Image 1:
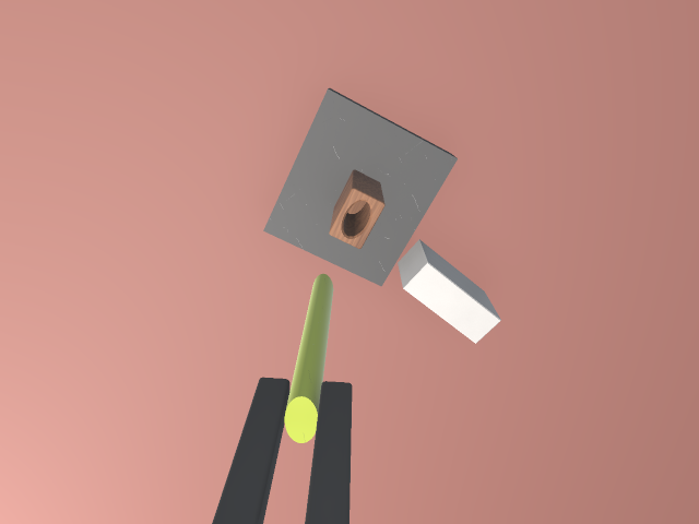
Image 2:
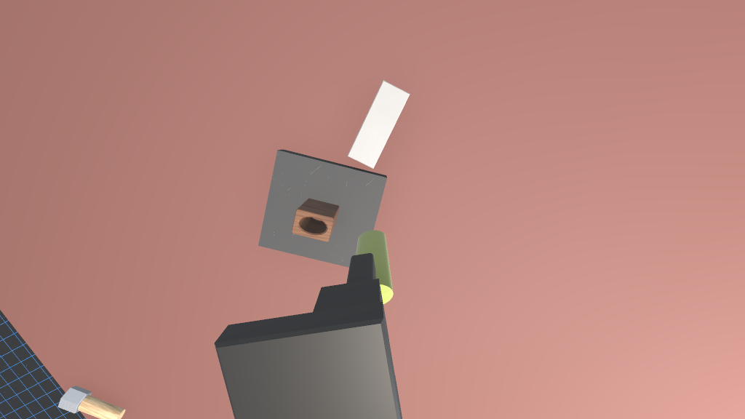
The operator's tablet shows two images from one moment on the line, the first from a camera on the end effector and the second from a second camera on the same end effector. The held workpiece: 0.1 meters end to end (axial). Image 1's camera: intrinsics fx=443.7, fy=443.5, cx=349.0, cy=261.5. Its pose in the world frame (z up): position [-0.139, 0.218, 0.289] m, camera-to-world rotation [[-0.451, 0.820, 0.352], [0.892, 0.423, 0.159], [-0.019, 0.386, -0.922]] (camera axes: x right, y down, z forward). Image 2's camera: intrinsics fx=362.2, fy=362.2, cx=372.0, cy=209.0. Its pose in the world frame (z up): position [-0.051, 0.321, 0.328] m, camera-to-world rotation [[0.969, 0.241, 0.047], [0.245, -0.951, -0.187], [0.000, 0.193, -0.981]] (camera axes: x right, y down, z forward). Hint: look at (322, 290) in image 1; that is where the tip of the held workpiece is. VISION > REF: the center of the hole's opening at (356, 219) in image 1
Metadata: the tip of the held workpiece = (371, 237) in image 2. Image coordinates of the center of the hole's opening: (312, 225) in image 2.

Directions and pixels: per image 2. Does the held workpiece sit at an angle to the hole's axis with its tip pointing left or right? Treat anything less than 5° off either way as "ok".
ok

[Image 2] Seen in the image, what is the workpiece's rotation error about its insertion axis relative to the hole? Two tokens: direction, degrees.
anticlockwise 23

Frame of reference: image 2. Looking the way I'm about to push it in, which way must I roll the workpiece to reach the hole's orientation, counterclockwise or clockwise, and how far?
Clockwise, 23°.

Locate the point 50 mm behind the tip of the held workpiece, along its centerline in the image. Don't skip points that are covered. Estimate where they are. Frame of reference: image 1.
(314, 340)

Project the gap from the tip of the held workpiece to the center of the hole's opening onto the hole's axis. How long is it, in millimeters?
1.1 mm

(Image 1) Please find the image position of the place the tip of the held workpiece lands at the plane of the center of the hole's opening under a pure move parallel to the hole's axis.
(323, 289)

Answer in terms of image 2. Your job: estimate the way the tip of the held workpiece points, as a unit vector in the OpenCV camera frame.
[0.00, -0.19, 0.98]

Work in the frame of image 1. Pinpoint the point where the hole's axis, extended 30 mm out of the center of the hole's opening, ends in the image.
(356, 239)

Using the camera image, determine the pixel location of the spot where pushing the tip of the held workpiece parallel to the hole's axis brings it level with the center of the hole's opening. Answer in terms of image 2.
(371, 237)

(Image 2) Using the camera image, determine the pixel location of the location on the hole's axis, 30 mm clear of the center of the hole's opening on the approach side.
(305, 236)

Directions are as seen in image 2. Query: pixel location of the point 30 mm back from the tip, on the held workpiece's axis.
(371, 250)

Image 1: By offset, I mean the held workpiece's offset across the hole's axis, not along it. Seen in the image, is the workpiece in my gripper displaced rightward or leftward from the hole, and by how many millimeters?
Leftward, 13.9 mm
